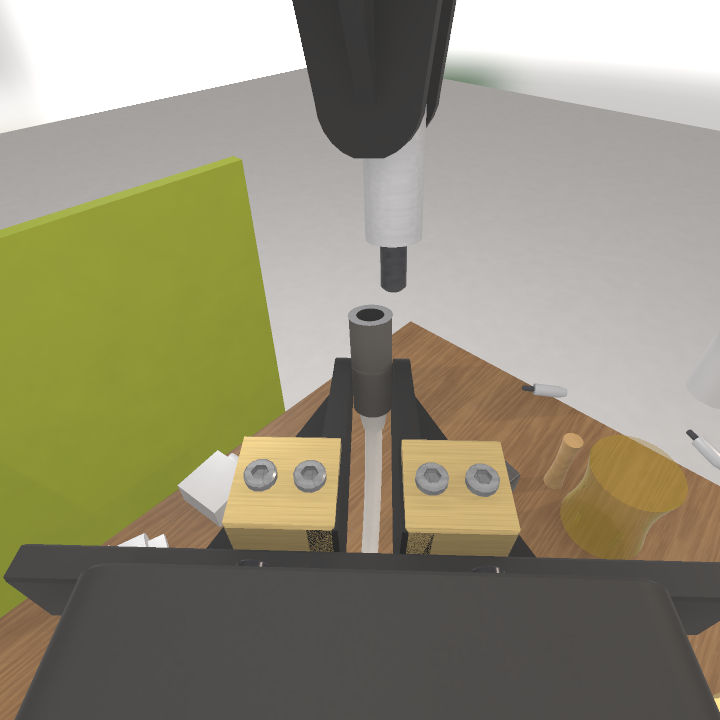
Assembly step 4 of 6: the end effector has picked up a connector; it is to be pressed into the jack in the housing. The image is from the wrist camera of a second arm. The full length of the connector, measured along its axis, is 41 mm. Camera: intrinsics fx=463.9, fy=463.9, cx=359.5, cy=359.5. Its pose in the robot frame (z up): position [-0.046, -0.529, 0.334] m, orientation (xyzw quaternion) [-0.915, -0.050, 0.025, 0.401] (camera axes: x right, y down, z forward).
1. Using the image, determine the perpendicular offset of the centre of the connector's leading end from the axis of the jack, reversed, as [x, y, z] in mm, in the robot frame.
[-5.0, -1.6, 0.0]

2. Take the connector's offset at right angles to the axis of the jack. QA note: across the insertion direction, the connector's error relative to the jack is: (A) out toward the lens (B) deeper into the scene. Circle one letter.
B

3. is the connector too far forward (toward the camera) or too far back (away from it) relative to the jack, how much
too far back, 1 mm

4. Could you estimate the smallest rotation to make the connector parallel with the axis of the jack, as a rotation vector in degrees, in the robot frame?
[0, 0, 0]

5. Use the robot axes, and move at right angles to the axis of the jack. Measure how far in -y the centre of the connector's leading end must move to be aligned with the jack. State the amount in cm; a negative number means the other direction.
0.2

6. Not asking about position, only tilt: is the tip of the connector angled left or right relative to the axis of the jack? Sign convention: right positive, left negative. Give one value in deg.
0

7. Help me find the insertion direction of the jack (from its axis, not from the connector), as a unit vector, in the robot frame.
[0.05, -0.17, -0.98]

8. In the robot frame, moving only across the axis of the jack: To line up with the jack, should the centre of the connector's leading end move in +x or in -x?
-x

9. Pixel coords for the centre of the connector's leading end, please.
[393, 288]

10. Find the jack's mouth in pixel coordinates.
[370, 314]

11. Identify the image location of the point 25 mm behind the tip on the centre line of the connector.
[393, 163]

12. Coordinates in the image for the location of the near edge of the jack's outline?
[370, 321]

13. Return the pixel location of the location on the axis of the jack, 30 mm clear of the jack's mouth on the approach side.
[365, 168]

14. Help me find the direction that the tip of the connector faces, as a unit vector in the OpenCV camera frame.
[0.04, 0.84, 0.54]

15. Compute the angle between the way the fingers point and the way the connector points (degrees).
1 deg

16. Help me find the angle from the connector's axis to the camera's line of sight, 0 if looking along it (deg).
66 deg

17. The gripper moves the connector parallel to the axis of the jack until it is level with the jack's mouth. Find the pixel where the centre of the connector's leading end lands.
[393, 311]

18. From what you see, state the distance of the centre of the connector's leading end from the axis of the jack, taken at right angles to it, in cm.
0.5 cm
